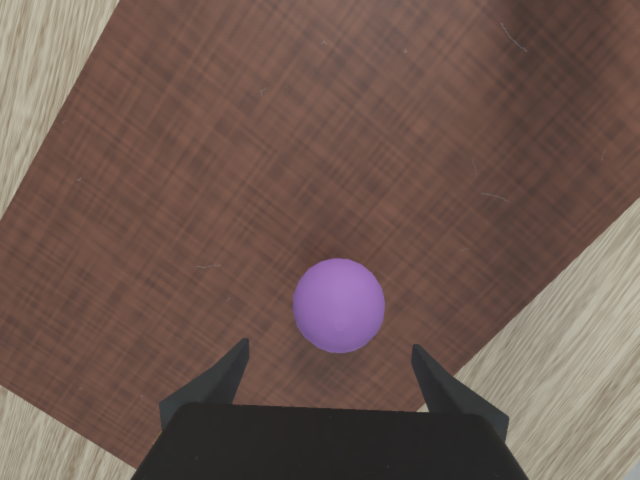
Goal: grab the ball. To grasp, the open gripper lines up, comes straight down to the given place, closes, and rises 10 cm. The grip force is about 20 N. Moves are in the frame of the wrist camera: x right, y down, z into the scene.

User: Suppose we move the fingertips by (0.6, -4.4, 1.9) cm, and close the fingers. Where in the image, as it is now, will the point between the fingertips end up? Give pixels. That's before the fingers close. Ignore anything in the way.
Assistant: (337, 271)

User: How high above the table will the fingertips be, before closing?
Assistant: 4.3 cm

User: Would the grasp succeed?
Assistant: No.

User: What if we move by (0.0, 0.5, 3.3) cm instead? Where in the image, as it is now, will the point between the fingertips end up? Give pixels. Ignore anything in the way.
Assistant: (328, 339)

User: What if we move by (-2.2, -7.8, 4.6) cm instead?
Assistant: (297, 221)

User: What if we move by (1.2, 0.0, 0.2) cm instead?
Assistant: (350, 349)

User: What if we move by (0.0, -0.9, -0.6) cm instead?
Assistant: (330, 338)
